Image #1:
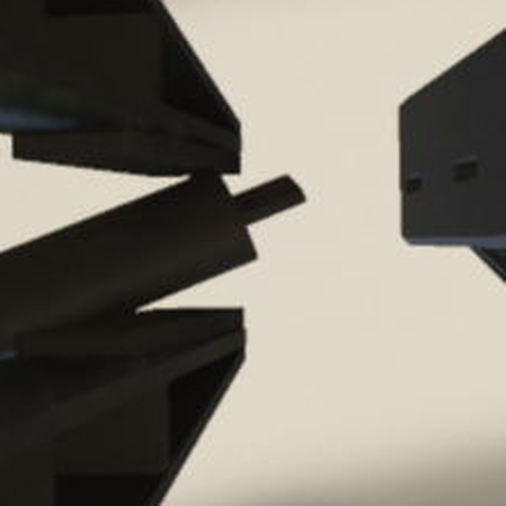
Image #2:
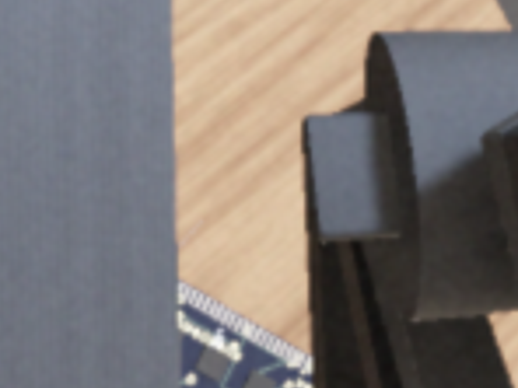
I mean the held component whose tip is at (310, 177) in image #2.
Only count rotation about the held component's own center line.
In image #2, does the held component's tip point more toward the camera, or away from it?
Toward
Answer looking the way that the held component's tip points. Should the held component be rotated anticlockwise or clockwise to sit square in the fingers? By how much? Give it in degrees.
Anticlockwise, 15°
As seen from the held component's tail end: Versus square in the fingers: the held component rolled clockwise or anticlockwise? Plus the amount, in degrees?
Clockwise, 15°
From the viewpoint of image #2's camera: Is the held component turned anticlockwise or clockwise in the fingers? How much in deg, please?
Anticlockwise, 15°
